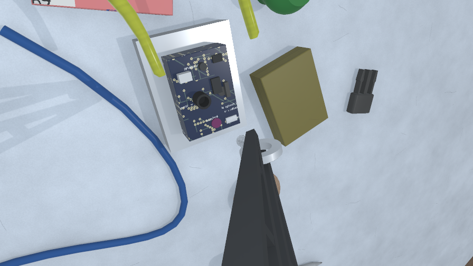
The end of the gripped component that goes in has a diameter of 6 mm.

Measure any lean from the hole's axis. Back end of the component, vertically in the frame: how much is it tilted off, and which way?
6°, up

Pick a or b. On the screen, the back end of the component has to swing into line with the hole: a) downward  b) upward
a

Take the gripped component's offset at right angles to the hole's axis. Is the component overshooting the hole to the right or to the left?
left

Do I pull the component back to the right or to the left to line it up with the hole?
right

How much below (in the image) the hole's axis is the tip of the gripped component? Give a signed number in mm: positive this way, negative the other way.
3.7

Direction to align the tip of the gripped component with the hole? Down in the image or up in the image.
up

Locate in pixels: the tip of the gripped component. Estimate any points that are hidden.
[241, 140]

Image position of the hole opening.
[204, 102]

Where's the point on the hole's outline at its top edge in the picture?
[204, 96]

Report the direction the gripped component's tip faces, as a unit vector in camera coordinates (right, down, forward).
[-0.44, -0.23, 0.86]

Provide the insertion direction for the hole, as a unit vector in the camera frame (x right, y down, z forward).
[-0.43, -0.34, 0.84]

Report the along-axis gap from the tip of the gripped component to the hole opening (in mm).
59.9 mm

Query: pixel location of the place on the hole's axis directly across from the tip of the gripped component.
[245, 132]

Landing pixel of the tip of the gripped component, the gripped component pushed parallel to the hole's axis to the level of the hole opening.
[201, 107]
